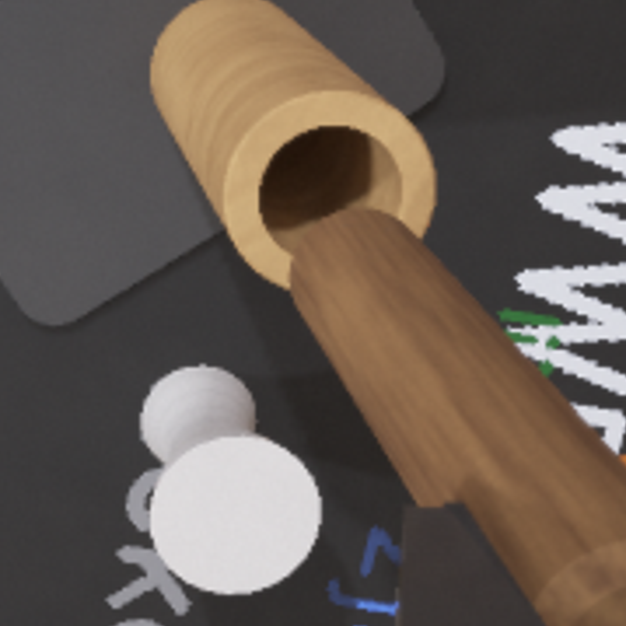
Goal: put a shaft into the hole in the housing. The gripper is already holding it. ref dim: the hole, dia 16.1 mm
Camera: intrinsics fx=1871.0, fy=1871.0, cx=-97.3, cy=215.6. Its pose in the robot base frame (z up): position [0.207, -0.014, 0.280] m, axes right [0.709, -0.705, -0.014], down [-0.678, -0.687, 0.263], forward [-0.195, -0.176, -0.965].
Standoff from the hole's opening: 11.3 mm
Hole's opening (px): (330, 195)
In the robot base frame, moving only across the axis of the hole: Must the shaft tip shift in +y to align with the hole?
Yes
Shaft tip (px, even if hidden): (352, 267)
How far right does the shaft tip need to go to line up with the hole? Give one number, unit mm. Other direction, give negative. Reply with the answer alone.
-0.4
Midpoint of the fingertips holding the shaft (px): (558, 551)
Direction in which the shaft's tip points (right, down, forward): [0.01, -0.26, 0.96]
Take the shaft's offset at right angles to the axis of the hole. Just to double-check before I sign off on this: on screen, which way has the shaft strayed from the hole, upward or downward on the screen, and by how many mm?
Downward, 5.0 mm
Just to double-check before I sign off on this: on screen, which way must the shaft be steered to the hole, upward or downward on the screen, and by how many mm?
Upward, 5.0 mm
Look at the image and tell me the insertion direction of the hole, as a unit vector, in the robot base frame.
[0.00, 0.00, -1.00]
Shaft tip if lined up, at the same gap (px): (352, 222)
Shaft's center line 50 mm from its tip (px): (487, 446)
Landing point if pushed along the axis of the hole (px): (331, 238)
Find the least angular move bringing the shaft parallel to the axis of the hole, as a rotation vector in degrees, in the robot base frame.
[0, 0, 0]
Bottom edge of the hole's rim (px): (326, 264)
